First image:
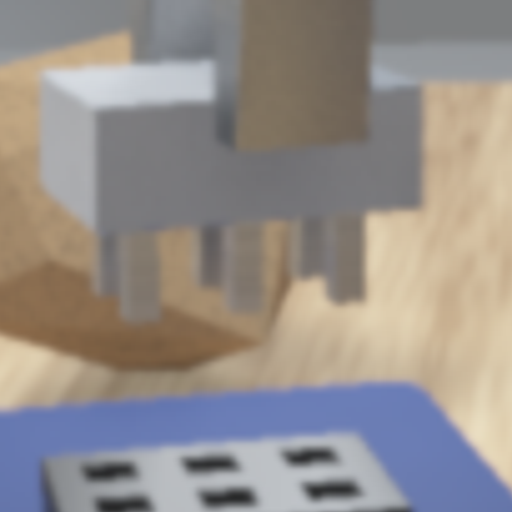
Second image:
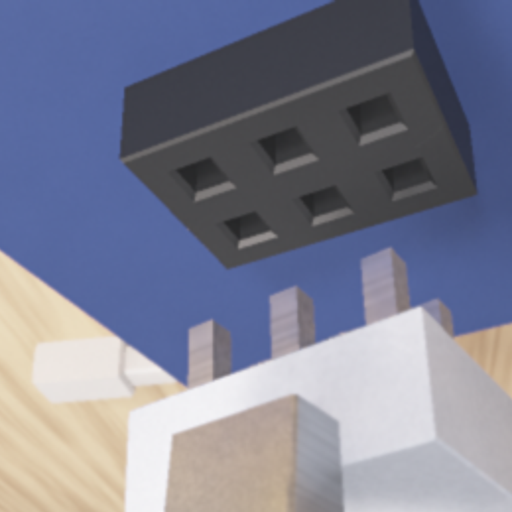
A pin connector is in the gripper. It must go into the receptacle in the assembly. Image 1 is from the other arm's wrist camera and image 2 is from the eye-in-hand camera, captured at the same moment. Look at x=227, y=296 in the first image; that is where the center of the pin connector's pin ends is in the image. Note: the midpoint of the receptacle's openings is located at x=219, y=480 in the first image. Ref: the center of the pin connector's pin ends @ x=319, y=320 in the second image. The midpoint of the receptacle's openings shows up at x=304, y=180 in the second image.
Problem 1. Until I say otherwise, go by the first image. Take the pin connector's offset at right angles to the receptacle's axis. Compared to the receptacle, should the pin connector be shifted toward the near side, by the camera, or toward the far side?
Toward the near side, 1 mm.
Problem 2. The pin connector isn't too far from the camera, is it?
Yes, it is.
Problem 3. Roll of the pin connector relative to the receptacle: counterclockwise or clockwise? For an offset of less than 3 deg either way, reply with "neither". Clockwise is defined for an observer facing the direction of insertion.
counterclockwise
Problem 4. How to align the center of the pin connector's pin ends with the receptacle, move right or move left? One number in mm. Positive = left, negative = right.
2
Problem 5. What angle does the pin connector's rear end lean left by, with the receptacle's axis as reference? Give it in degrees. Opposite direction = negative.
-1
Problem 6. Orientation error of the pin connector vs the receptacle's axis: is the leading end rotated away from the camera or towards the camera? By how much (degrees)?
towards, 1 deg
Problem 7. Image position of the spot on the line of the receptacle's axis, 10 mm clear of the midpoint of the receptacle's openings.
x=216, y=398
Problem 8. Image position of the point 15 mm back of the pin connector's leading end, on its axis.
x=226, y=167
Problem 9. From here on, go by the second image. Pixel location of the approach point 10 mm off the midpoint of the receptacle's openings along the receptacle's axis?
x=306, y=243
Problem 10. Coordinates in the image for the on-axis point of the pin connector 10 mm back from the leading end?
x=323, y=394
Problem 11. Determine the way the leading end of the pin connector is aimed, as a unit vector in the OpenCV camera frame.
[-0.04, -0.92, 0.39]
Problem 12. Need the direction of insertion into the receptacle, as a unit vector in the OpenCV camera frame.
[-0.03, -0.93, 0.37]
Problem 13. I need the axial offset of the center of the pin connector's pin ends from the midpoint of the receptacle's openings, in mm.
22 mm
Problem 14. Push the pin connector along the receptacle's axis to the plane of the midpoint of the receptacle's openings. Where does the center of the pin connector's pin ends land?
x=314, y=174
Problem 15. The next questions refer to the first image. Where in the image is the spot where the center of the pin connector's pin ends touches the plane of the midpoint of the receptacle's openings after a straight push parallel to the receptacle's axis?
x=232, y=478
